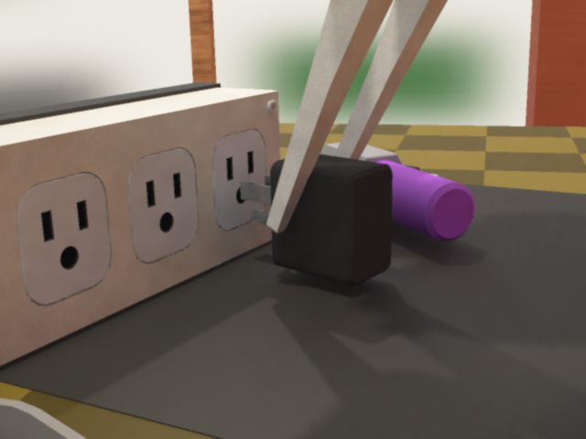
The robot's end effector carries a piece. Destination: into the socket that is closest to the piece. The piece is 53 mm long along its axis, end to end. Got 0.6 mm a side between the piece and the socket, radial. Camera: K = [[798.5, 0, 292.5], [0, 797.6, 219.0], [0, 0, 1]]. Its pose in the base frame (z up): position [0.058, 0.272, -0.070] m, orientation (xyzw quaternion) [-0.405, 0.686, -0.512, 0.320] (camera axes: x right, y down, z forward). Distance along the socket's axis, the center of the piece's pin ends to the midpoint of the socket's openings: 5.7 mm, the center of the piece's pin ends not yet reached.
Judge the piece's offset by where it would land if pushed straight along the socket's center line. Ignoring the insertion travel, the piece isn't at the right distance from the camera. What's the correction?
Bring it closer to the camera.
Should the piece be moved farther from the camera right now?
No
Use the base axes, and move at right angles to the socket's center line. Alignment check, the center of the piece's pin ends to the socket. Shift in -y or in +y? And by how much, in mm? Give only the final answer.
0 mm
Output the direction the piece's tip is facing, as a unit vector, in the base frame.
[0.93, 0.36, 0.01]
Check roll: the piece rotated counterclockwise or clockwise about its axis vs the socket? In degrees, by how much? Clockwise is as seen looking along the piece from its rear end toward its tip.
0 degrees
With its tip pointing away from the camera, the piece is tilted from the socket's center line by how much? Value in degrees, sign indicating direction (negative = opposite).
+8
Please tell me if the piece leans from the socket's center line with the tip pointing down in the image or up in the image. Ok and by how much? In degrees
up, 3 degrees
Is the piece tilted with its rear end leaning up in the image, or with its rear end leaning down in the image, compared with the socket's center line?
down
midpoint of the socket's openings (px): [241, 179]
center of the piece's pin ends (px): [254, 200]
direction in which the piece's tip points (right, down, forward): [-0.75, -0.17, 0.63]
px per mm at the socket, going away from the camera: 1.6
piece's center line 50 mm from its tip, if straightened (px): [377, 217]
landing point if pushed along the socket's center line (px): [241, 198]
